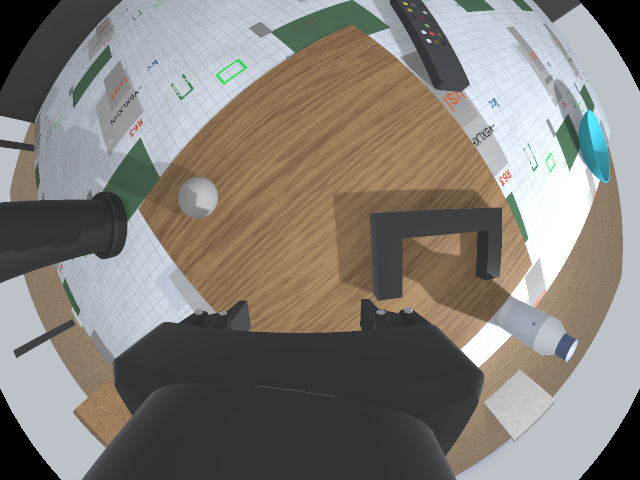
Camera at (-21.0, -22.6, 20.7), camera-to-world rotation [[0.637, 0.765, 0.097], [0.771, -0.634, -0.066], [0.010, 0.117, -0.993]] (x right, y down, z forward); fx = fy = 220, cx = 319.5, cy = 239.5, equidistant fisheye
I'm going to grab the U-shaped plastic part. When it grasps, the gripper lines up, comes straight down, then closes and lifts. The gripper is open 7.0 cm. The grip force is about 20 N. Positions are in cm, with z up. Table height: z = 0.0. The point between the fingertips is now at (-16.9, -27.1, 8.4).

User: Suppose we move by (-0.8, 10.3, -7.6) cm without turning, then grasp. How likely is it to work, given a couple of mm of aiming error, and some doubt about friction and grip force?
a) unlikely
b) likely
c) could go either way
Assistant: a

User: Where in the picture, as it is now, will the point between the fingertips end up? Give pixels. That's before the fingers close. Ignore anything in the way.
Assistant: (387, 203)

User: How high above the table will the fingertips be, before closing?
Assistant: 0.8 cm
